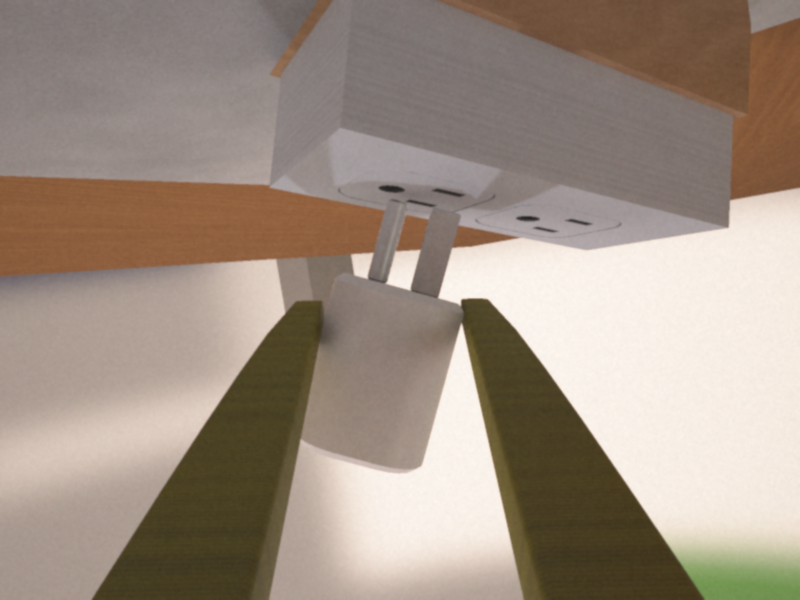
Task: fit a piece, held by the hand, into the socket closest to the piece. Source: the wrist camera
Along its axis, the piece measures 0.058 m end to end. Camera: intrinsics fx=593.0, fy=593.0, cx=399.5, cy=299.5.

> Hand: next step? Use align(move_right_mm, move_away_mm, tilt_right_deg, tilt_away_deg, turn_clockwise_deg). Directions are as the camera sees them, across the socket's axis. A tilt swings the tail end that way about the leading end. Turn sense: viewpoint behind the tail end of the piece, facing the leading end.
align(-2.2, 0.1, 11, -7, 26)
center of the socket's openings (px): [414, 194]
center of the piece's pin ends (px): [423, 208]
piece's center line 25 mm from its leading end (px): [394, 314]
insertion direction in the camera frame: [0.08, -0.99, 0.09]
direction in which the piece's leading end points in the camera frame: [0.26, -0.96, -0.03]
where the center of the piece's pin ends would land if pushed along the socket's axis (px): [424, 194]
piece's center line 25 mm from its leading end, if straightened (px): [414, 317]
